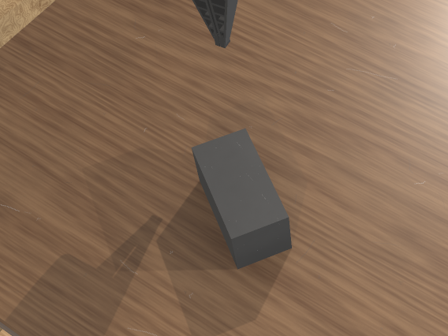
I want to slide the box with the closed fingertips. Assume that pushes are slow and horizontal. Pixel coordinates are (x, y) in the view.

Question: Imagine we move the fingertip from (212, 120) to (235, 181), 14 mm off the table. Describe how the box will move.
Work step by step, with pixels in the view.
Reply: In the view, it goes mostly down.
The center of mass is at (241, 197). Projected to the push's height, it's at (242, 204).
The push's line passes through the center of mass.
Pushing down, through the center of mass, slides it with almost no turn.
Answer: It slides along with almost no turn.
